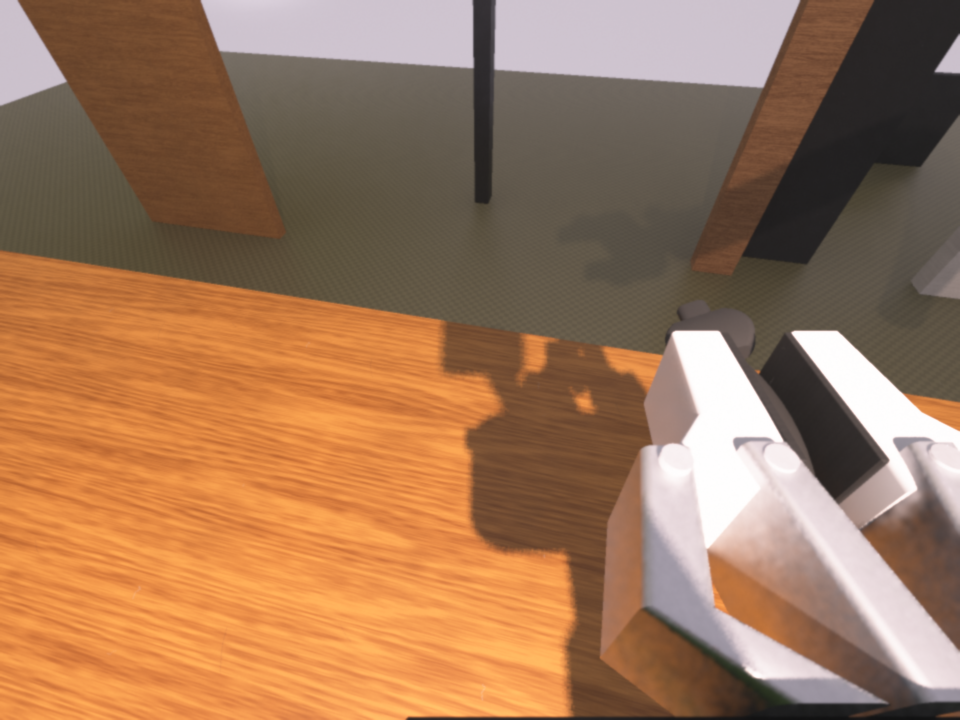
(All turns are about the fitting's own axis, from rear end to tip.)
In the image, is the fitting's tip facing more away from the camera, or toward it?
away
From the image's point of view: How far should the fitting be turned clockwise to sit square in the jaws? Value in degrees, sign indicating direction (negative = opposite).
25
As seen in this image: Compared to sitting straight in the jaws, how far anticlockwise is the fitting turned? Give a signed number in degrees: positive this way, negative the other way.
25
